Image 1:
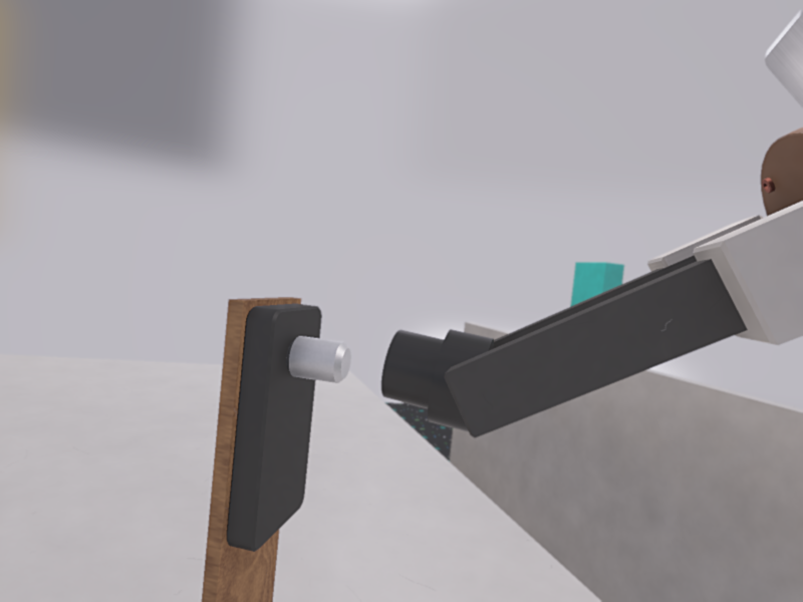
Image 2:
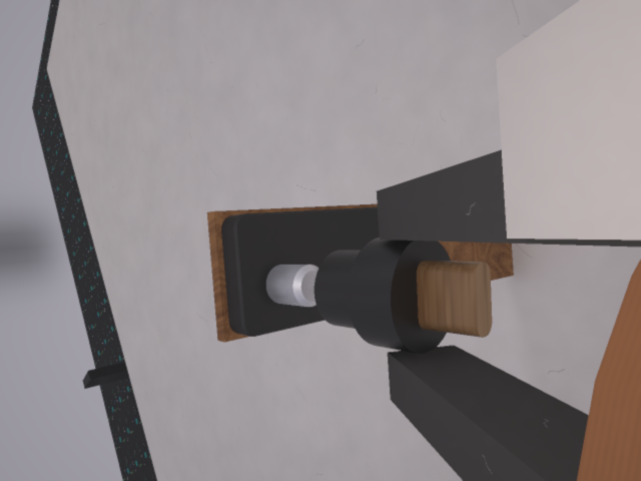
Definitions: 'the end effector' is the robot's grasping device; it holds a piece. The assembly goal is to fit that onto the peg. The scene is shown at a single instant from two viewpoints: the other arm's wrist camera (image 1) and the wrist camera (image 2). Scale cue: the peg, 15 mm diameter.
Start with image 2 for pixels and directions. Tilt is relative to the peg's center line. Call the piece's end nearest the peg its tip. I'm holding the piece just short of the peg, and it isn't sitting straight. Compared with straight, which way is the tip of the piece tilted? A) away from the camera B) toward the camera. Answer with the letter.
B
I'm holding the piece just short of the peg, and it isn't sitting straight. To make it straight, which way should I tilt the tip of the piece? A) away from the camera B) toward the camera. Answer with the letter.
A
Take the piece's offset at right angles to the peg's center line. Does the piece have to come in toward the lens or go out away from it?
out
